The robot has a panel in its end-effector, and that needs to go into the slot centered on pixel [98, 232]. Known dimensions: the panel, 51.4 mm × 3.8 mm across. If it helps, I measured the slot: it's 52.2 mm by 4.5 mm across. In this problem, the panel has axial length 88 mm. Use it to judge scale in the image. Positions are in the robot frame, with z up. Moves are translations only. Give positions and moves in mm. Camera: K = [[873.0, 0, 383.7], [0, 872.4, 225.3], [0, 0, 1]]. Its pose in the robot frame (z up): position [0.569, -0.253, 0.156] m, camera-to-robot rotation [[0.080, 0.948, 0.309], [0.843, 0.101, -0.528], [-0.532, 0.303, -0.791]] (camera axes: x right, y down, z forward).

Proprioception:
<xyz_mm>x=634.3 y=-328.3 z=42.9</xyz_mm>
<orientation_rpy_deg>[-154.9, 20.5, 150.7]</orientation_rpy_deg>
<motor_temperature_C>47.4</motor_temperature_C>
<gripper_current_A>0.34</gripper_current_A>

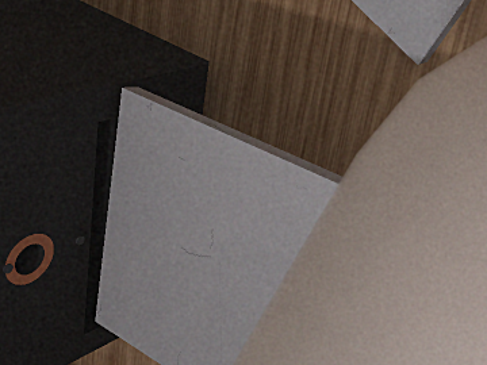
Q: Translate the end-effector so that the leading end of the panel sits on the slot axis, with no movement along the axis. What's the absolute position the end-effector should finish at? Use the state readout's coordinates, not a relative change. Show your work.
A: Now at x=634.3 y=-328.3 z=42.9
Move by x=7.4 y=-2.7 z=-0.1
x: 634.3 + 7.4 = 641.7
y: -328.3 - 2.7 = -331.0
z: 42.9 - 0.1 = 42.8
So: x=641.7 y=-331.0 z=42.8
